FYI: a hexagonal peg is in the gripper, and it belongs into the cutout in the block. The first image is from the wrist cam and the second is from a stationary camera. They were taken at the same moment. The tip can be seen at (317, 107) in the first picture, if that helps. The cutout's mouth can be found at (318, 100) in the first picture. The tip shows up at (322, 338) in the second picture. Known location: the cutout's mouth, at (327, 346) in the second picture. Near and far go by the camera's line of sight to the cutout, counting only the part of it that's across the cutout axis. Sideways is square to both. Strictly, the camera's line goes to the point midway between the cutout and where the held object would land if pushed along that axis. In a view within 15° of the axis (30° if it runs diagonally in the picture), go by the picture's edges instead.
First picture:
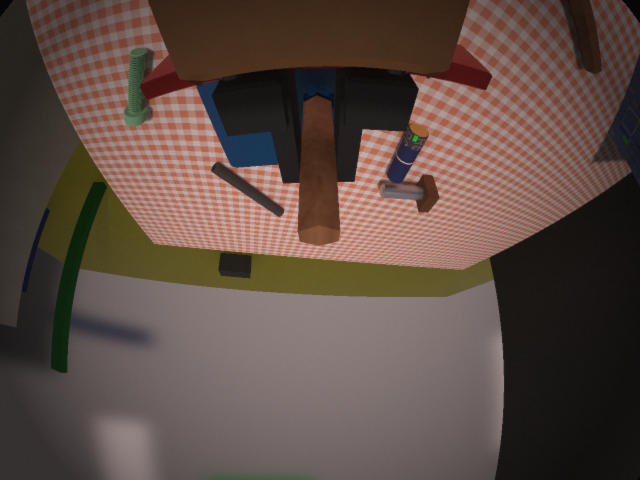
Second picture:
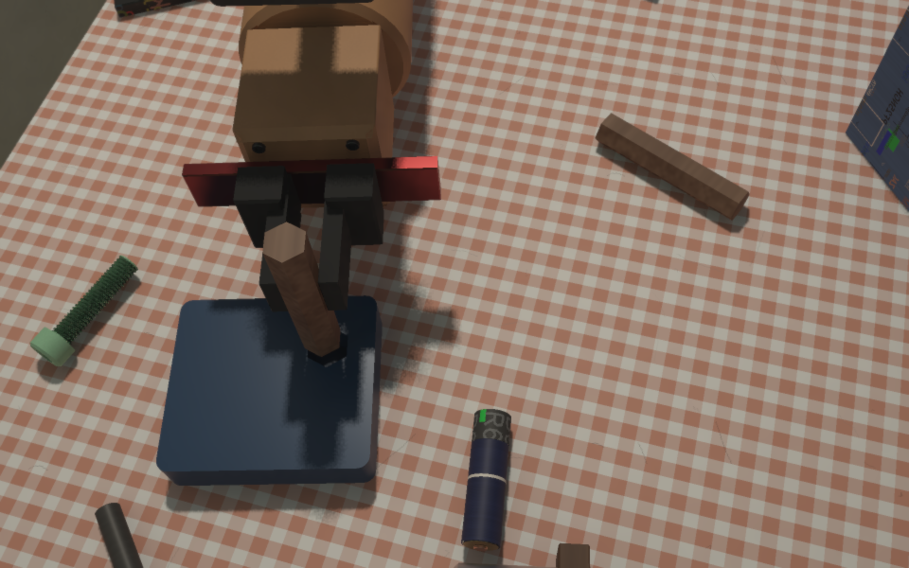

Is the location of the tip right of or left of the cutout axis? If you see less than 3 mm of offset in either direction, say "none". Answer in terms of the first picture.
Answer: none
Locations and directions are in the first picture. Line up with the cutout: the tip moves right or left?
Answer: Right
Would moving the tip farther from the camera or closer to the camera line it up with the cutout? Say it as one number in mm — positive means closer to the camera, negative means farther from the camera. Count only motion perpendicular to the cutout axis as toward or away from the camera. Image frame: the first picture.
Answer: 0.0
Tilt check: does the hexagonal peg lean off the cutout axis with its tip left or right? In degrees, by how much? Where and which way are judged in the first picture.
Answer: 0 deg
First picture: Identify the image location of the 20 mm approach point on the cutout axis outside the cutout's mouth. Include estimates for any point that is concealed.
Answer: (319, 123)
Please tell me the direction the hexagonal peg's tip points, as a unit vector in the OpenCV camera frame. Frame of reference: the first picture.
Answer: [-0.01, -0.92, 0.38]
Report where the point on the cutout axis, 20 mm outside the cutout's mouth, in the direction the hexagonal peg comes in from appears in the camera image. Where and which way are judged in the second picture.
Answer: (318, 323)
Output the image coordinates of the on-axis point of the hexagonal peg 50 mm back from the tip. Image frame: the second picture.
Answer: (297, 274)
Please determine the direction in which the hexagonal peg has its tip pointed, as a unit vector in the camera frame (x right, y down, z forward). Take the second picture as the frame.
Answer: [0.05, 0.49, 0.87]
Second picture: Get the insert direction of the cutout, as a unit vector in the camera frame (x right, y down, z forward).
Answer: [0.05, 0.49, 0.87]
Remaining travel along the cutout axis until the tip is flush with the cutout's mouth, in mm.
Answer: 6.8 mm
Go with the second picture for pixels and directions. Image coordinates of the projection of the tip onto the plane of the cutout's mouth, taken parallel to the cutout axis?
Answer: (325, 346)
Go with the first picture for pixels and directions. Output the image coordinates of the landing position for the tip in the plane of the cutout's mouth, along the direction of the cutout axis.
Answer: (317, 100)
